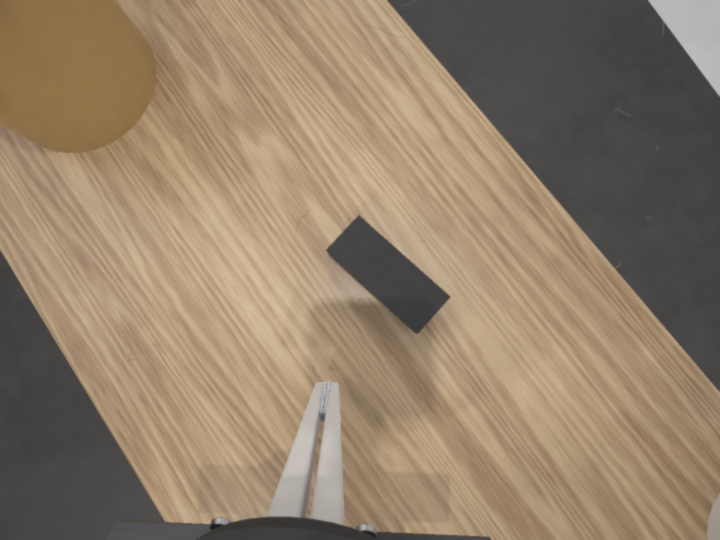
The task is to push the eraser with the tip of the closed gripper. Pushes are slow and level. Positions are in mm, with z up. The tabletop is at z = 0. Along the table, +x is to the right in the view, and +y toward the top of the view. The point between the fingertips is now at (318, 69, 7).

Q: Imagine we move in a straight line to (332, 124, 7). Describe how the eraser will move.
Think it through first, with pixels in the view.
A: The push goes from (327, 385) to (361, 253).
In the view, it goes mostly up.
The center of mass is at (386, 274).
The push's line passes left of the center of mass.
Pushing up, left of the center of mass, turns it clockwise.
Answer: It slides, and turns clockwise by about 25° (seen from above).

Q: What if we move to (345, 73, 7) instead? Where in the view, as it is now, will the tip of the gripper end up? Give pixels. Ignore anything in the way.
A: (393, 375)
